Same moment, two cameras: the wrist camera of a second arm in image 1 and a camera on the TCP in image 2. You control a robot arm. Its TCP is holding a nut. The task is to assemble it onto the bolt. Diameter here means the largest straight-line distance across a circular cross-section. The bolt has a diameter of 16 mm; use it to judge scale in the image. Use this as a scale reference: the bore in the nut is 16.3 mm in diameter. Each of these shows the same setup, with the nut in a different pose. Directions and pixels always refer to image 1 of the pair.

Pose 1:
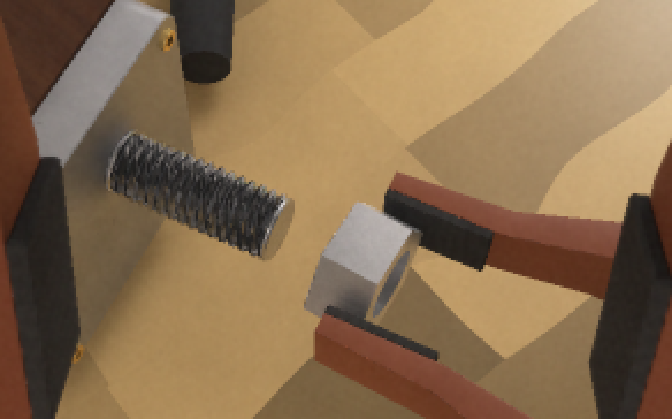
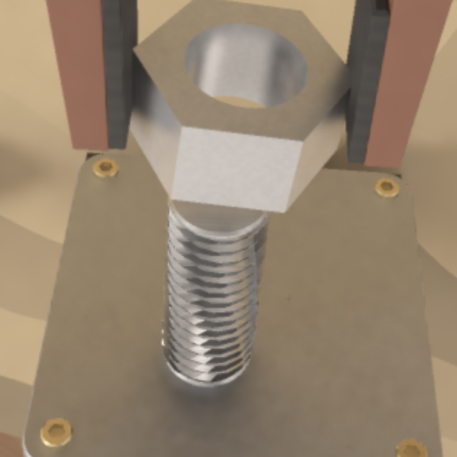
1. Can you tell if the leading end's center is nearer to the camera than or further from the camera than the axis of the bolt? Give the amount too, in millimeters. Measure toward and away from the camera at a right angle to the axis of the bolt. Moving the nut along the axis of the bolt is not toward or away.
nearer, 2.4 mm
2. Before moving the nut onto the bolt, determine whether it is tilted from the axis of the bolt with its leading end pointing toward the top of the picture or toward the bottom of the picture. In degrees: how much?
up, 4°
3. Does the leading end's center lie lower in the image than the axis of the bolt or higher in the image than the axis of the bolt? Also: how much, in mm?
0.0 mm
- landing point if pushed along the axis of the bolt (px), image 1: (278, 229)

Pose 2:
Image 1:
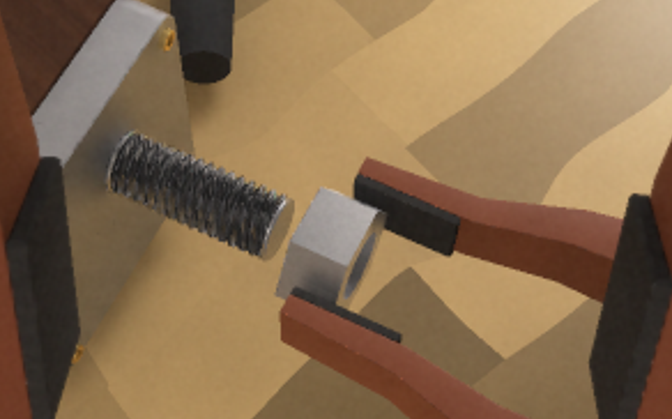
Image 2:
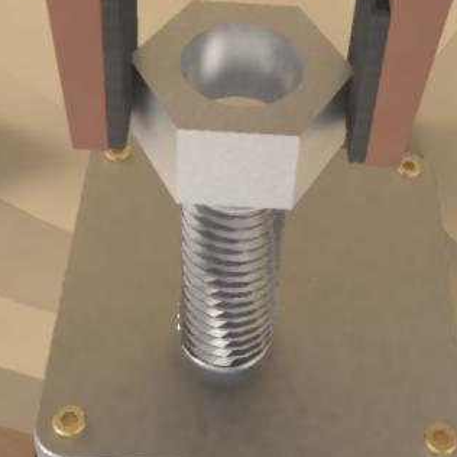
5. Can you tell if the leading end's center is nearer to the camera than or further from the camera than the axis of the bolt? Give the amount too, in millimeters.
0.0 mm
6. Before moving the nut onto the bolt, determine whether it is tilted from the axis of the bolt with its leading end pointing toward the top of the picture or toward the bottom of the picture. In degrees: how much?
0°
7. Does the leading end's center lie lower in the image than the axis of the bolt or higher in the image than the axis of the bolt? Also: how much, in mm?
0.0 mm
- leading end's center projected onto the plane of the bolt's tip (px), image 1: (280, 230)

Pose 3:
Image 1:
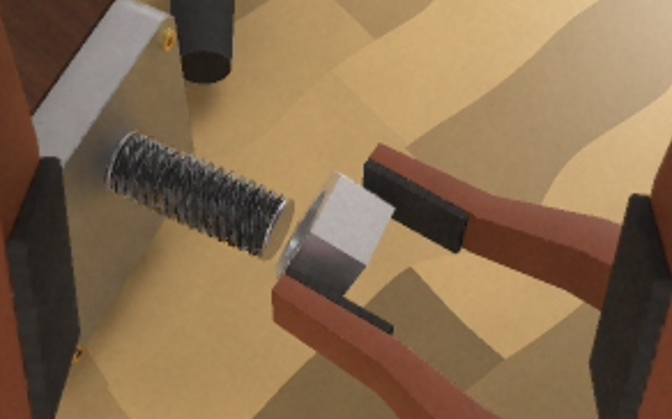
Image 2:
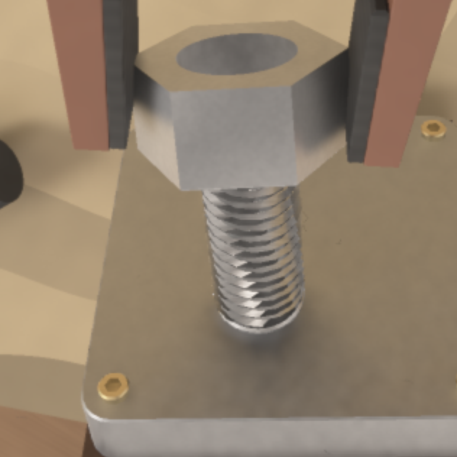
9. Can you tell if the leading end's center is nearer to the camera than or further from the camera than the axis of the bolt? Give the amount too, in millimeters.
nearer, 9.2 mm
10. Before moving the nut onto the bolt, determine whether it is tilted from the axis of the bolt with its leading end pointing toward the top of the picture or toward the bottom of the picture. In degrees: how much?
up, 7°
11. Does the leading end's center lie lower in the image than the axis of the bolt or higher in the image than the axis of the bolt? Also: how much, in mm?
higher, 3.8 mm
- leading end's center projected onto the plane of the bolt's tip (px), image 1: (278, 210)

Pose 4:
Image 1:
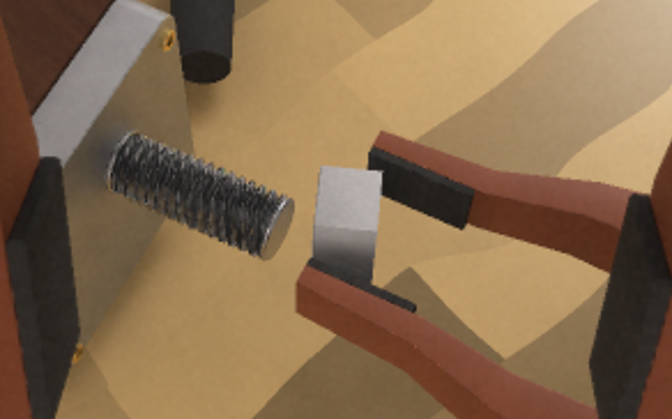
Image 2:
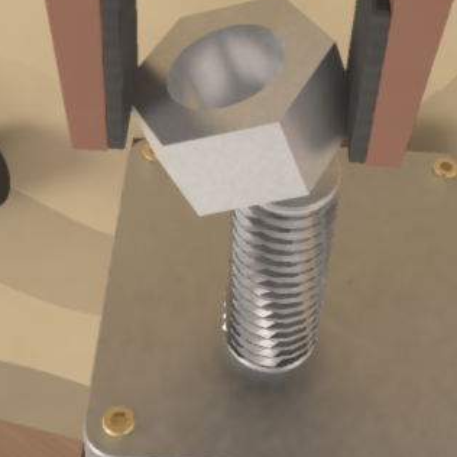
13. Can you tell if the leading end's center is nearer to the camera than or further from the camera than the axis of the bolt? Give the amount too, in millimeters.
further, 1.8 mm
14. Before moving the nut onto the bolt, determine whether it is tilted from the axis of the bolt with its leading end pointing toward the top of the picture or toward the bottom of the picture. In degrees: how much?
down, 18°
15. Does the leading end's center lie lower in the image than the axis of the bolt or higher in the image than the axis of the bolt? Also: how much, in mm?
higher, 4.6 mm
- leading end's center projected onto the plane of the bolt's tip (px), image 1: (290, 212)
